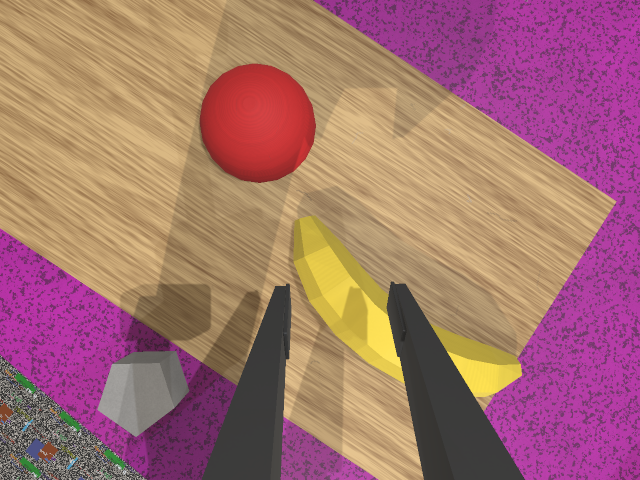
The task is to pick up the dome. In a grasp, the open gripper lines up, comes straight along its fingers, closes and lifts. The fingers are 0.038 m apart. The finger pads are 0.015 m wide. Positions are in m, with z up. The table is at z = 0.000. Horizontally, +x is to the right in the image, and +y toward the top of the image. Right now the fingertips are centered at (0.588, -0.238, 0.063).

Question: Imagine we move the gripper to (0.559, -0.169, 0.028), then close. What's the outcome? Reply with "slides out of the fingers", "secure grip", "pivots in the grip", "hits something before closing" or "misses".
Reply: misses

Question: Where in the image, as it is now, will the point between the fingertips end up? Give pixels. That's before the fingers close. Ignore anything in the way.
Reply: (275, 146)
